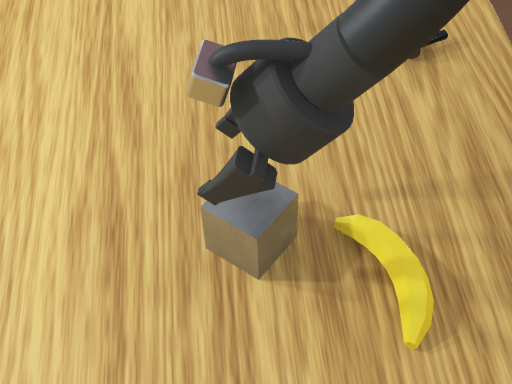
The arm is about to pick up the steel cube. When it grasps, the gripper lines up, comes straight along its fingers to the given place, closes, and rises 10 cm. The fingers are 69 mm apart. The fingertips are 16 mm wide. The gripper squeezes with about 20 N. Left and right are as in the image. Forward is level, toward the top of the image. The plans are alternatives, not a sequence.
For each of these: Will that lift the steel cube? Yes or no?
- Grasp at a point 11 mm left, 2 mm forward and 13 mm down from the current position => No
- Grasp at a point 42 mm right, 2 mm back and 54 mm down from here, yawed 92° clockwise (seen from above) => No
